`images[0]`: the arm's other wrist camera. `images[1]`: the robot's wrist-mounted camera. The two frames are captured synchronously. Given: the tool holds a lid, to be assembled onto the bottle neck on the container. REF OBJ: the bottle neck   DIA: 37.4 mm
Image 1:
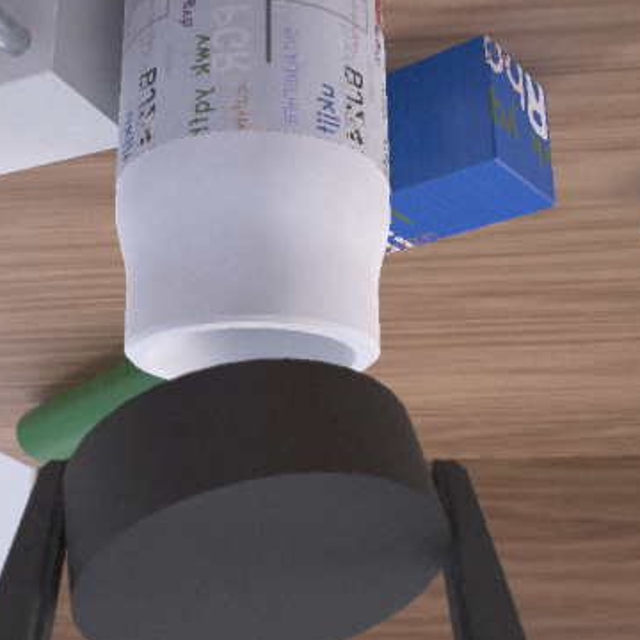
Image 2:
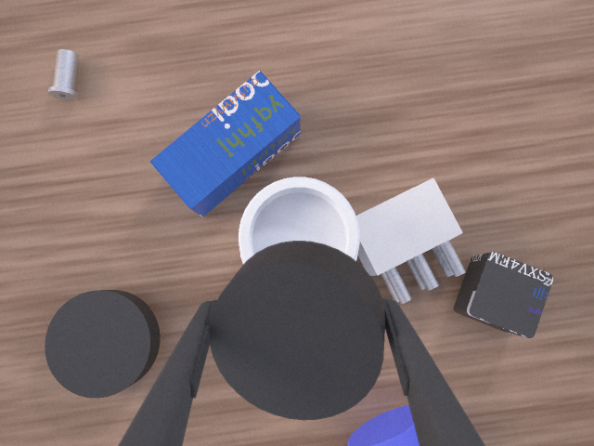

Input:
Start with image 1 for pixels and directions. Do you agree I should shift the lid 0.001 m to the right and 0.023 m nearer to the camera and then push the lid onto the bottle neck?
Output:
No. That move goes the wrong way. Tilt the lid's back end 10.6° to the left and 24.7° further from the camera, pivoting on its leading end. Shift the lid 0.001 m to the right and 0.023 m further from the camera. Then guide it straight on.
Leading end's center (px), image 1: (241, 472)
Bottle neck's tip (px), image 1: (252, 359)
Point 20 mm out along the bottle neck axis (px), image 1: (251, 495)
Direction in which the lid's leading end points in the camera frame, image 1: [-0.19, -0.73, 0.65]
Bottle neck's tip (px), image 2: (299, 236)
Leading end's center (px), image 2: (304, 315)
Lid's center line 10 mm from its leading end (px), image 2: (297, 334)
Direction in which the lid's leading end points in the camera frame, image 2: [0.19, -0.31, 0.93]
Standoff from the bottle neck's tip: 0.020 m
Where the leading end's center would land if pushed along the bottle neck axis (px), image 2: (303, 311)
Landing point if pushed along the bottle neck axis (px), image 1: (243, 309)
